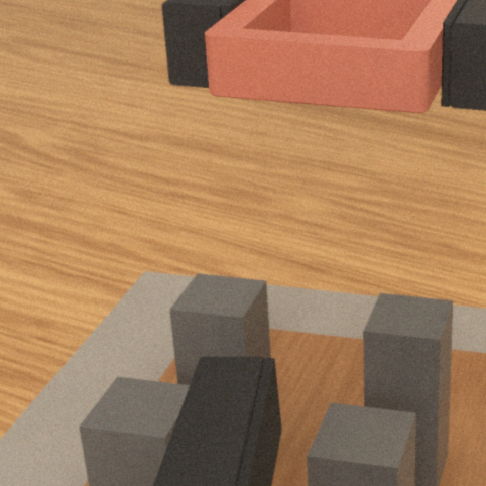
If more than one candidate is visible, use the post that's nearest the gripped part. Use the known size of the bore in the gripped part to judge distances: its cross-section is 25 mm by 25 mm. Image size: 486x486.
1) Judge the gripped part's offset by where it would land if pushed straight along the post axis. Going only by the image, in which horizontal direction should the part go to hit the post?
Rightward
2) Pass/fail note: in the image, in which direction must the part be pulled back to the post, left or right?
Right
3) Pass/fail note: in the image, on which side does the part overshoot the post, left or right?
Left
